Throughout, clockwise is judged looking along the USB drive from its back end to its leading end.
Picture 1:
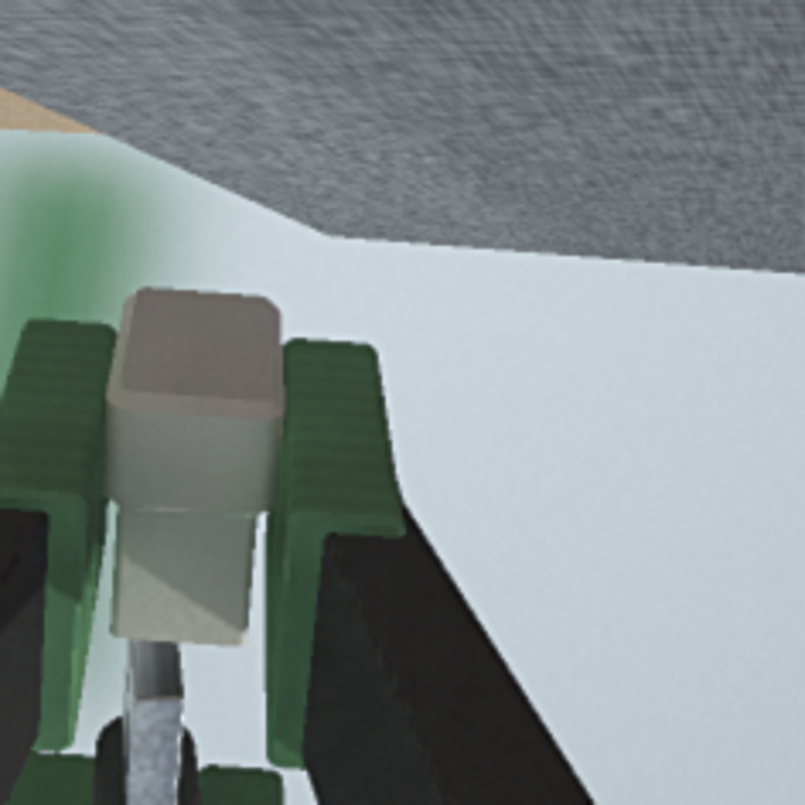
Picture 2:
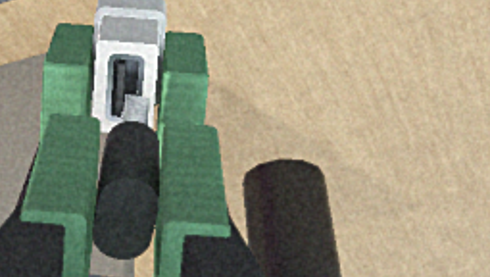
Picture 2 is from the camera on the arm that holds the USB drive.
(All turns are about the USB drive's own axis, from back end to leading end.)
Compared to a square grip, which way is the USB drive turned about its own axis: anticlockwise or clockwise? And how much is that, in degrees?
7° clockwise
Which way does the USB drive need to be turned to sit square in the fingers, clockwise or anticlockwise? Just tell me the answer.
Anticlockwise
